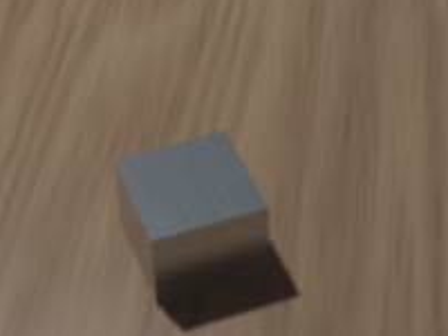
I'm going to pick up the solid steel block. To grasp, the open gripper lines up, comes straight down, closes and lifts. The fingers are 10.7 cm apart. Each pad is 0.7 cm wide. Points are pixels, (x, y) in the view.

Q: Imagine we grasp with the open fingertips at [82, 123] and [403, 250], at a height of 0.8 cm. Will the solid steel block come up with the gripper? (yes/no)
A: no
